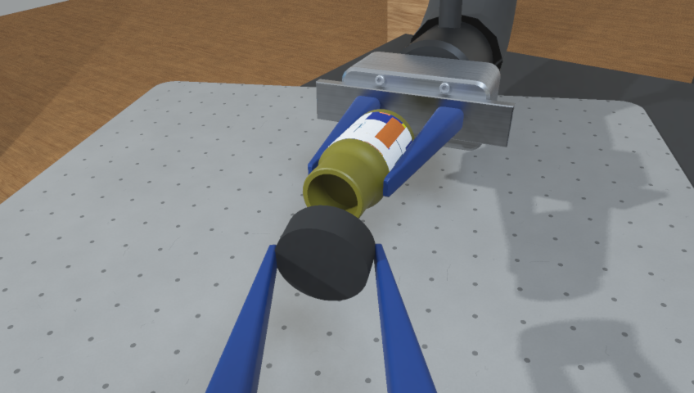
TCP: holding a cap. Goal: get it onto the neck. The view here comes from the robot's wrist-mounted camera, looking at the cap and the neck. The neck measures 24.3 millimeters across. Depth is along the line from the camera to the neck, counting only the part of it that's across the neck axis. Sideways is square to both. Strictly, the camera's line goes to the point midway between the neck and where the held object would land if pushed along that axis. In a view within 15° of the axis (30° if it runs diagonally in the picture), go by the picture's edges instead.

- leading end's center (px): [330, 241]
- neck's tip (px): [332, 198]
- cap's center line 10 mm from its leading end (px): [322, 262]
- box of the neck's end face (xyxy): [303, 169, 361, 226]
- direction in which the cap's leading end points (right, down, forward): [0.24, -0.59, 0.77]
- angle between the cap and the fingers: 17°
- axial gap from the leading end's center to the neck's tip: 21.9 mm
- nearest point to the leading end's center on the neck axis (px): [305, 229]
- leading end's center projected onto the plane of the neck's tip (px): [355, 210]
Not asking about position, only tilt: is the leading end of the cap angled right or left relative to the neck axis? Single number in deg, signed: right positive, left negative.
-10
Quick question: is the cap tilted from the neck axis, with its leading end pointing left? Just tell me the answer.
yes
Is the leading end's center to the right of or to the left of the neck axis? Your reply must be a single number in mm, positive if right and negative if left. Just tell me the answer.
9.1
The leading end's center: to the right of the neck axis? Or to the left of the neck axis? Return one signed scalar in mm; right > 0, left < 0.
9.1
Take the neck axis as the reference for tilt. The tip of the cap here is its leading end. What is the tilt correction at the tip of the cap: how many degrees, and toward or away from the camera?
2° away from the camera
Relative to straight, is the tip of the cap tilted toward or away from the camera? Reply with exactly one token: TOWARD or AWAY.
TOWARD
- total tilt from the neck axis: 11°
